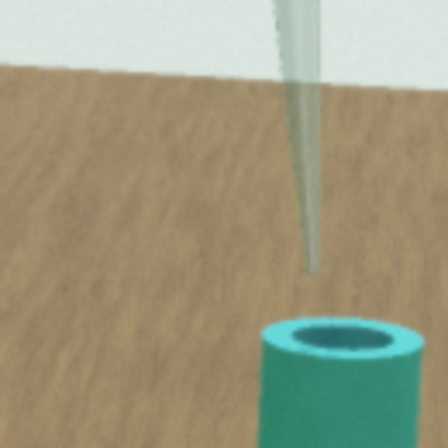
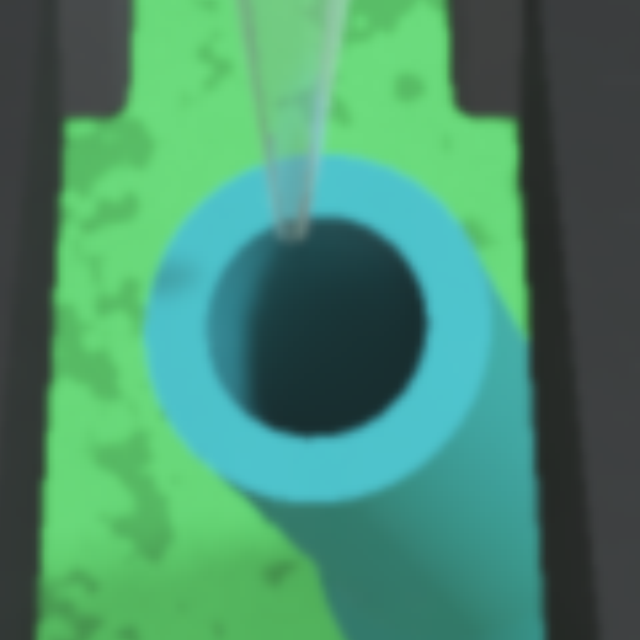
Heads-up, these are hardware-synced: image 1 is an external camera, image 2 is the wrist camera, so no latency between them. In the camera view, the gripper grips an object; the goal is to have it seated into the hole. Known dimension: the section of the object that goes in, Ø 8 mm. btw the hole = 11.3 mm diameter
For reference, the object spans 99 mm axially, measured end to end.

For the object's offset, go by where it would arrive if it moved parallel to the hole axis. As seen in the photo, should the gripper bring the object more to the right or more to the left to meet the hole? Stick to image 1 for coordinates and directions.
It should bring it more to the right.
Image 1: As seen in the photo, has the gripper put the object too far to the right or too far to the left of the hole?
It has put it too far to the left.
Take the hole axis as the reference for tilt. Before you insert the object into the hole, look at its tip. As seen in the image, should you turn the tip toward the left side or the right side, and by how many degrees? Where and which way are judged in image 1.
The left side, 6.4 degrees
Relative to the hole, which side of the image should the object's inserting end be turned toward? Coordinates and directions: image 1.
Left
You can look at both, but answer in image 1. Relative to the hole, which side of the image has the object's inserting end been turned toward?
Right
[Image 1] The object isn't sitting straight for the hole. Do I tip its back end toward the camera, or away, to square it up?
Toward
